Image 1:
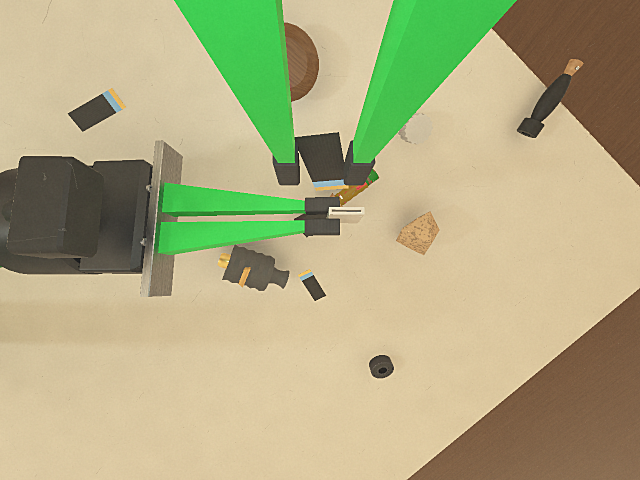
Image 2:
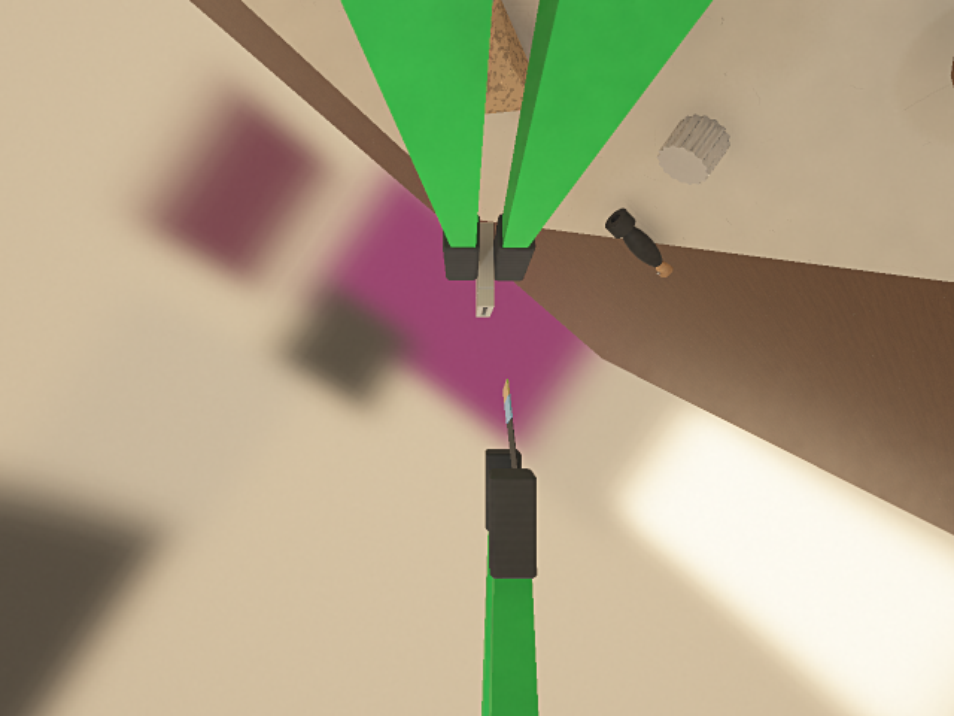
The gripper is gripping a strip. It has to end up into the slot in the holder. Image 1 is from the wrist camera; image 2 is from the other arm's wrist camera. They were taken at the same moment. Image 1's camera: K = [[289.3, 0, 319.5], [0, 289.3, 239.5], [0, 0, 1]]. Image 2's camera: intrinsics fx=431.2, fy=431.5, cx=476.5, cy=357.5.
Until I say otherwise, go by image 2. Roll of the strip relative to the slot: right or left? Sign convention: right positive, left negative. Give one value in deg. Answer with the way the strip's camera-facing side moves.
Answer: -1
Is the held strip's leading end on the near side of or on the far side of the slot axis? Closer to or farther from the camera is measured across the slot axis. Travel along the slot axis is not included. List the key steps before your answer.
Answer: Image 2: tip at (505, 385), slot at (484, 311)
Image 1: tip at (332, 189), slot at (346, 210)
Let g be the gap along the axis, d the offset away from image 2's camera, and s the offset to the right in image 2
s ≈ 6.1 mm
In image 2 it looks 20.1 mm out along the axis: 0.99 g + 0.15 d = 20.1
In image 1 it looks -11.6 mm across the axis (right is positive): 0.86 d - 0.51 s = -11.6
Solving: g = 21.8 mm, d = -9.9 mm
Answer: near side
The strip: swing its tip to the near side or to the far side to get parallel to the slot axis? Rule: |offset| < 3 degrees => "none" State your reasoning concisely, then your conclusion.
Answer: Tip at (505, 385)
20 mm back along its center line: (513, 458)
If it were straight, that would be at (505, 457)
The difference has a component of 2.8 px to the near side
At about 0.7 px/mm, that's 2.8 / 0.7 = 4.0 mm
Its tail end leans asin(4.0 / 20) = 12° that way, so its tip points to the far side
Answer: near side
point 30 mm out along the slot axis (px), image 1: (355, 194)
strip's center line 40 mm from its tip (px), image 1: (318, 145)
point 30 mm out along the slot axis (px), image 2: (484, 411)
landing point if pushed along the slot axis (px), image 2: (505, 306)
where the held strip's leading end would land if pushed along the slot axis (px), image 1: (329, 201)
